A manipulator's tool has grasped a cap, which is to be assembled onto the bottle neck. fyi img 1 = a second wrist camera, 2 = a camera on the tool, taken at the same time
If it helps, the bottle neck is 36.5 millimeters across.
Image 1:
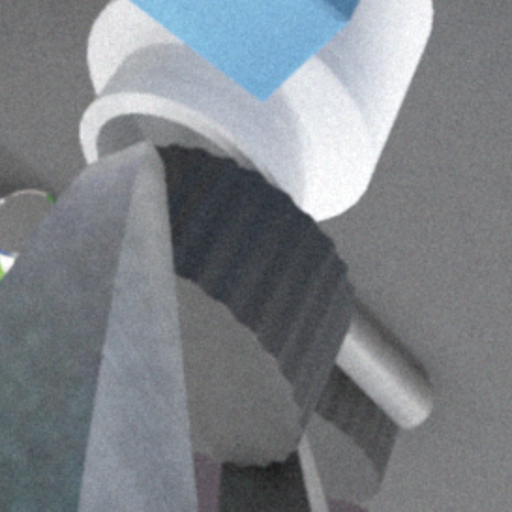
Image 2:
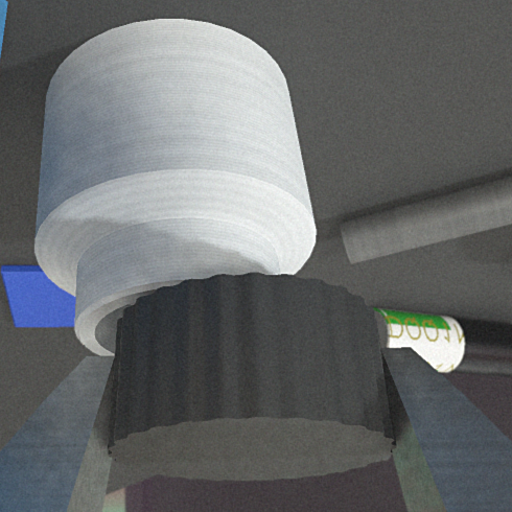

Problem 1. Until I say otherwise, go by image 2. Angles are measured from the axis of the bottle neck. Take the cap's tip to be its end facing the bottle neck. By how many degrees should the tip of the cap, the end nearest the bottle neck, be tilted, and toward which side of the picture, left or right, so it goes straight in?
4° to the left

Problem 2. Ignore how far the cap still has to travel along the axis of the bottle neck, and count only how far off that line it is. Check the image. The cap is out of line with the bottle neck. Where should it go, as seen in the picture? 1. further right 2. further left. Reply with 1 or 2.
2

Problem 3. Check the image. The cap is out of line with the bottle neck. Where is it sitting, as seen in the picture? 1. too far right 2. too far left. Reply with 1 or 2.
1

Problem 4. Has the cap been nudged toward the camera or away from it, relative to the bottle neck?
Toward it
